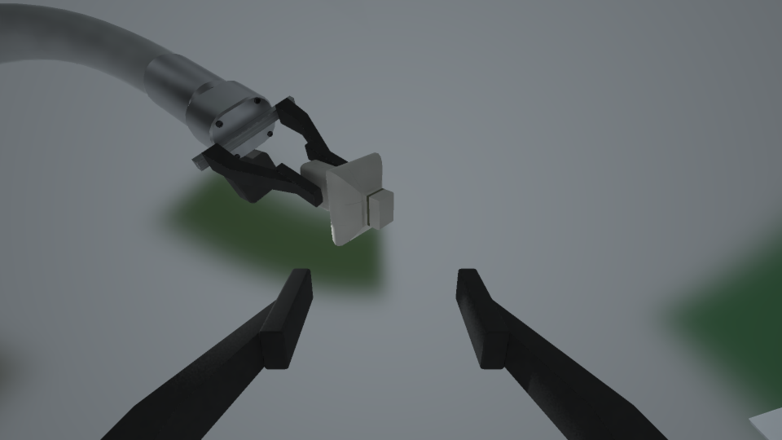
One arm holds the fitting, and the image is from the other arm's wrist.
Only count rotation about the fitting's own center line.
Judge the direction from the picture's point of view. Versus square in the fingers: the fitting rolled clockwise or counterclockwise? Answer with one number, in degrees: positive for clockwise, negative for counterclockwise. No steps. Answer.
20
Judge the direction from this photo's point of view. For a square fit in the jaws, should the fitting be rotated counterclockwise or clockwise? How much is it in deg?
Counterclockwise, 20°
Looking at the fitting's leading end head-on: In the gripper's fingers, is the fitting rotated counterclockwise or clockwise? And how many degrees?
Clockwise, 20°
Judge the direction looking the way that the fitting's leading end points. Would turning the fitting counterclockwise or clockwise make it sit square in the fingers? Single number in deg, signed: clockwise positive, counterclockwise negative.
20
